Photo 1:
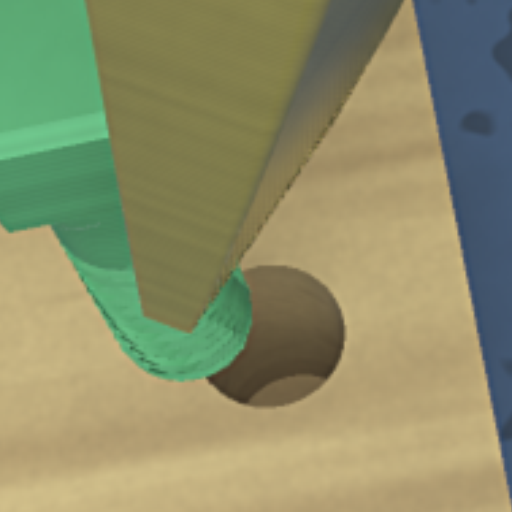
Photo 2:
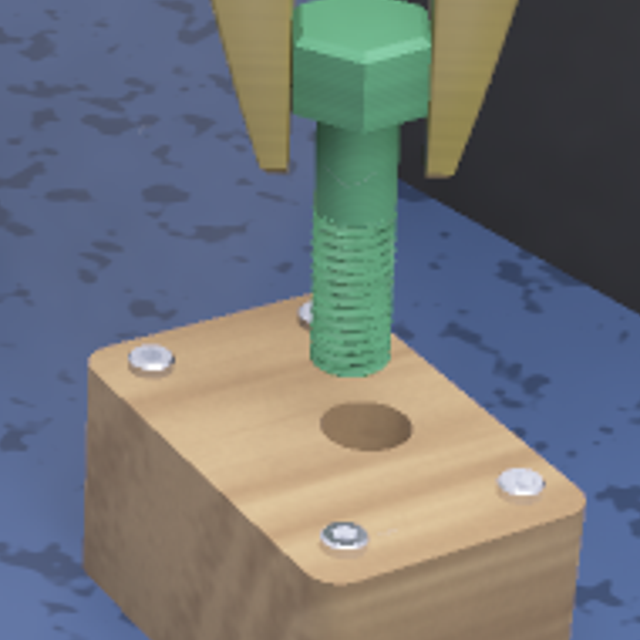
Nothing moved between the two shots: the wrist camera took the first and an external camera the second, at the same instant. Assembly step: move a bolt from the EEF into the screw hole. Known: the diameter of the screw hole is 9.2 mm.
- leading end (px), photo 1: (185, 318)
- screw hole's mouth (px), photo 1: (269, 335)
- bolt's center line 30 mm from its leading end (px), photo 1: (61, 74)
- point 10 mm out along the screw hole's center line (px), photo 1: (249, 272)
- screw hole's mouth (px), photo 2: (366, 426)
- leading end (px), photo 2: (349, 358)
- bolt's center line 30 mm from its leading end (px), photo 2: (359, 79)
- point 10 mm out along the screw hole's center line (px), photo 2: (372, 338)
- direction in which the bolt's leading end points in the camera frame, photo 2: [-0.03, 0.85, 0.52]
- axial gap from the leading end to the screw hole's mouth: 10.0 mm
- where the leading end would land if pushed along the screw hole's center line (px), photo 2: (343, 445)
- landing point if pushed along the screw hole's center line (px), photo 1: (209, 378)
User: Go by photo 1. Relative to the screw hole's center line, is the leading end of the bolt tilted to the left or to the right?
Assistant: right
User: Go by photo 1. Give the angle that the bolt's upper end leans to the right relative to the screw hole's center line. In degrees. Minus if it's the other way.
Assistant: -2
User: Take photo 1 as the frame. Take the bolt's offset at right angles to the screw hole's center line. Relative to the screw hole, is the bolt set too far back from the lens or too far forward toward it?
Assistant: Too far forward toward the lens, 1.3 mm.
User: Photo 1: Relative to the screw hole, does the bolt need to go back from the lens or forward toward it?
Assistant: Back from the lens, 1.3 mm.
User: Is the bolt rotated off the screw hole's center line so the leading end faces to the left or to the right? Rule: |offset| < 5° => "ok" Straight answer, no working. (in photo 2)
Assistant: ok
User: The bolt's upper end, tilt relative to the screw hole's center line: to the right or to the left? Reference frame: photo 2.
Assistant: left
